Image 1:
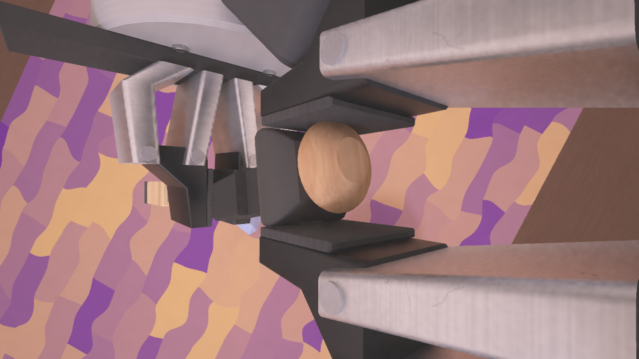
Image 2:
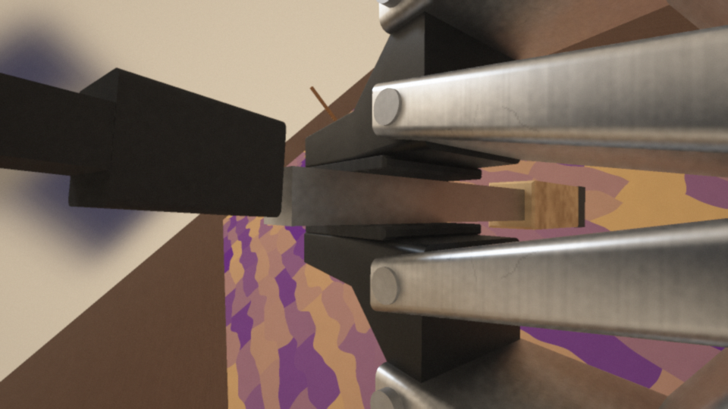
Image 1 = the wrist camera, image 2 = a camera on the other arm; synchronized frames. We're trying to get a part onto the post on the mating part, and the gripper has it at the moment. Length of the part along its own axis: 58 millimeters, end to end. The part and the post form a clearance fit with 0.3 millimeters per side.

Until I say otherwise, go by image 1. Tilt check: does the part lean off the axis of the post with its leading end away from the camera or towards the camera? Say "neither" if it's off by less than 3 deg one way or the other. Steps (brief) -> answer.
Leading end at (231, 201)
50 mm back along its center line: (325, 169)
If it were straight, that would be at (337, 211)
The difference has a component of 13.3 px towards the camera
At about 3.54 px/mm, that's 13.3 / 3.54 = 3.8 mm
Its back end leans asin(3.8 / 50) = 4° that way, so its leading end points away from the camera
=> away
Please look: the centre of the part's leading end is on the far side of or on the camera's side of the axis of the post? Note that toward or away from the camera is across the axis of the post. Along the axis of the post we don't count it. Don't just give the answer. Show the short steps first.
Image 1: leading end at (231, 201), post at (236, 198)
Image 2: leading end at (256, 171), post at (277, 196)
Let g be the gap along the axis, d the offset away from image 1's camera, and s the offset downward in image 1
s ≈ 1.1 mm
In image 1 it looks -1.6 mm out along the axis: 0.44 g + 0.9 d - 0.01 s = -1.6
In image 2 it looks 2.9 mm out along the axis: 0.88 g + 0.03 d + 0.47 s = 2.9
Solving: g = 2.8 mm, d = -3.1 mm
=> camera's side
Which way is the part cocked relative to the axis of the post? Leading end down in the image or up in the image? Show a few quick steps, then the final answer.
Leading end at (231, 201)
50 mm back along its center line: (325, 169)
If it were straight, that would be at (337, 211)
The difference has a component of 40.5 px up in the image
At about 4.82 px/mm, that's 40.5 / 4.82 = 8.4 mm
Its back end leans asin(8.4 / 50) = 10° that way, so its leading end points down in the image
=> down
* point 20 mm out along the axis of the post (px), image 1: (267, 201)
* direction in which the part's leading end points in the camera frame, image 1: [-0.59, 0.18, 0.78]
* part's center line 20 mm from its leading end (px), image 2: (71, 139)
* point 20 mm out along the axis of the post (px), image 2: (99, 190)
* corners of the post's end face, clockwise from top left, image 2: (264, 170), (292, 165), (291, 226), (263, 224)
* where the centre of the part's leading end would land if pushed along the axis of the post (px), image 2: (275, 173)
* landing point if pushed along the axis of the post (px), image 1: (227, 201)
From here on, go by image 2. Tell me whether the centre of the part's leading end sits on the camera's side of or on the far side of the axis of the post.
far side
